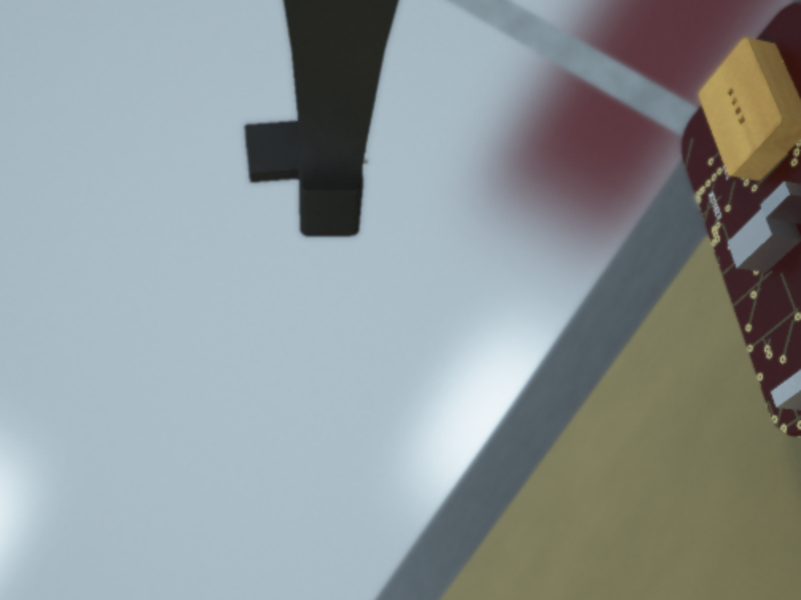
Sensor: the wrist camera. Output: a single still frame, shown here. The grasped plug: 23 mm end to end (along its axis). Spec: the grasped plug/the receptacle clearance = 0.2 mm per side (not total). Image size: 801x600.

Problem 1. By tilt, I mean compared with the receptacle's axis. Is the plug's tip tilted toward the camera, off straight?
Yes.
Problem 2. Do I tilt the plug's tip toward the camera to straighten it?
No.
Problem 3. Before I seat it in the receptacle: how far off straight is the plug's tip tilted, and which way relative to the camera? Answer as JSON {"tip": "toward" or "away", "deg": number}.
{"tip": "toward", "deg": 7}
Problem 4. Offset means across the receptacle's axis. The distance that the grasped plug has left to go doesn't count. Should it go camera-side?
Yes.
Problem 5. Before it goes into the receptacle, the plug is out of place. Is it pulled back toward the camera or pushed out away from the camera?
Pushed out
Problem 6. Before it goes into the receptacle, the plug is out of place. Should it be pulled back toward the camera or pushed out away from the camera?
Pulled back
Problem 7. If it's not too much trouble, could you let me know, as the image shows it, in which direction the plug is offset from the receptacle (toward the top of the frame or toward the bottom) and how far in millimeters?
Toward the bottom of the frame, 20 mm
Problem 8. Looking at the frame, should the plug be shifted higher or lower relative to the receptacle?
Higher
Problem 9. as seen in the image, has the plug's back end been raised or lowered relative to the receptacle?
it's been lowered.
